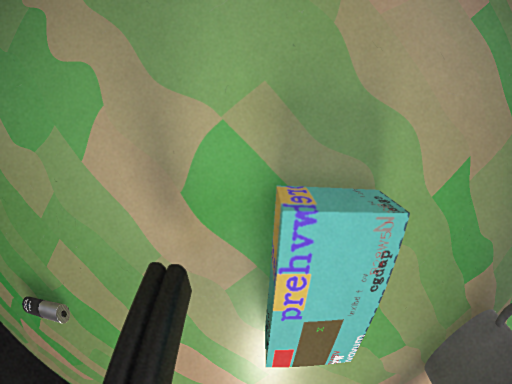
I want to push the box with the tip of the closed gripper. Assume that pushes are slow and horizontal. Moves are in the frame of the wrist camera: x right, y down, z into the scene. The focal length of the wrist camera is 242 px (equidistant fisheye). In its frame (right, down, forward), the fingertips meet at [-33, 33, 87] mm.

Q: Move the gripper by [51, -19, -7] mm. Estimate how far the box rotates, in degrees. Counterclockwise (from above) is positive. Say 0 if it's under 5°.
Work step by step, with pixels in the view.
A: The push goes from [171, 276] to [308, 232].
In the view, it goes mostly right.
The center of mass is at [322, 290]. Projected to the push's height, it's at [324, 296].
The push's line passes above the center of mass.
Pushing right, above the center of mass, turns it clockwise.
Answer: -23

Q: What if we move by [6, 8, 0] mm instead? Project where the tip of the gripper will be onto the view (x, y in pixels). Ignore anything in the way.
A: [187, 296]
